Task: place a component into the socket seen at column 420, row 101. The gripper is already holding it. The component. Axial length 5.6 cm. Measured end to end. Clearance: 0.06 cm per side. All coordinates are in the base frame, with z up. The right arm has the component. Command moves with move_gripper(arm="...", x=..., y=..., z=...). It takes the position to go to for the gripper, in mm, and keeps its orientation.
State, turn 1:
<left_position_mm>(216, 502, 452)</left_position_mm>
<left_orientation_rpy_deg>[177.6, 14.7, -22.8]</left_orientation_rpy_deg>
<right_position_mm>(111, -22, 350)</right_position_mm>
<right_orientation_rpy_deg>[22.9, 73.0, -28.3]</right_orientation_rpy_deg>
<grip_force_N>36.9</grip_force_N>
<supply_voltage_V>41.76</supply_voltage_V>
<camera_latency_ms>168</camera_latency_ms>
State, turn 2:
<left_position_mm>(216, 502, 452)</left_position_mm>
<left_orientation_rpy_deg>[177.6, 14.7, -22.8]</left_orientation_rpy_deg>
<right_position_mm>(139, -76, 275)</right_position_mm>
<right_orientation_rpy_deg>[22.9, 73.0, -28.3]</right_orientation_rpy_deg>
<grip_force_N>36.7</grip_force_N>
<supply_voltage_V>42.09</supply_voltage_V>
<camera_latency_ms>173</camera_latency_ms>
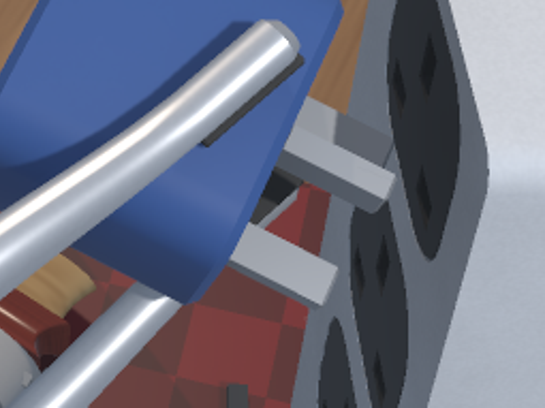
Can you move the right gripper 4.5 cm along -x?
move_gripper(arm="right", x=94, y=-76, z=275)

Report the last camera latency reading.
173 ms
